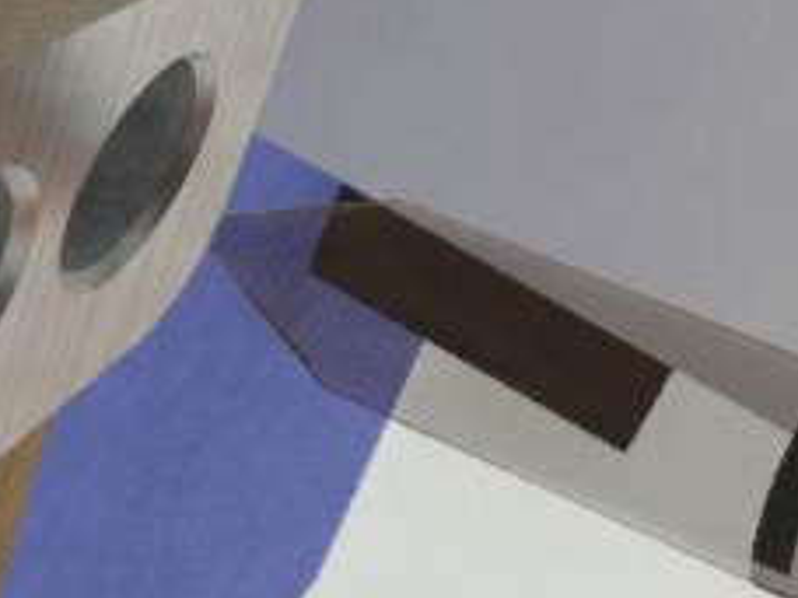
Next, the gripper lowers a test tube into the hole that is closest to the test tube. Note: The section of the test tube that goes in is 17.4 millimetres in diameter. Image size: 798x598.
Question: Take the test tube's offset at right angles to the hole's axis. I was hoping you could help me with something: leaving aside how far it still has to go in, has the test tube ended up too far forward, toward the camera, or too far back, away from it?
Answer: back
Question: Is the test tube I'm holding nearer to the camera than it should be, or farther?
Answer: It's farther than it should be.
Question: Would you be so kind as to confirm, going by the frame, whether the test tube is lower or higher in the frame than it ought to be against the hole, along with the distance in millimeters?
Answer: Lower, 0.9 mm
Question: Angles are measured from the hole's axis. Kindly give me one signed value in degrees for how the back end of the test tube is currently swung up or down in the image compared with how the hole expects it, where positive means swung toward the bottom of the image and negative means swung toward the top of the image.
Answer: -6°
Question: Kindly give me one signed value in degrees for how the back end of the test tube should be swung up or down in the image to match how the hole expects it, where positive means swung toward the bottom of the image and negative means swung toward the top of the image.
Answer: +6°
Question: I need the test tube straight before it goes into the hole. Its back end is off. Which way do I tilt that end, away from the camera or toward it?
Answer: Away from the camera.
